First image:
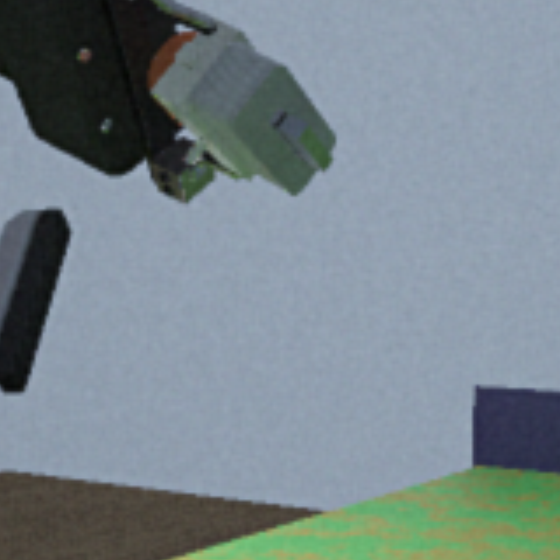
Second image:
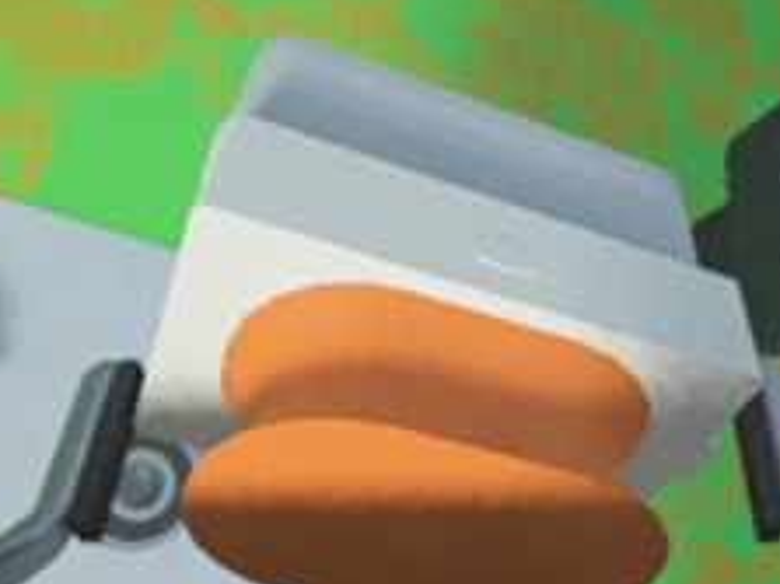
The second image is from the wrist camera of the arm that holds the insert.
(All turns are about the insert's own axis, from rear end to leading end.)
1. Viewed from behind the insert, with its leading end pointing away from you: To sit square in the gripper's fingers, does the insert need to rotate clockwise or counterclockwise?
Counterclockwise

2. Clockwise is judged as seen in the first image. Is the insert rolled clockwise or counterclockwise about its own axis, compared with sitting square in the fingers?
Counterclockwise

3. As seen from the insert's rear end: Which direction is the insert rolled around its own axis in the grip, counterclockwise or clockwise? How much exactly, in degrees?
23 degrees clockwise

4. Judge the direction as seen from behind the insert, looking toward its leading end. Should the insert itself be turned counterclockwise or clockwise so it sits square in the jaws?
Counterclockwise
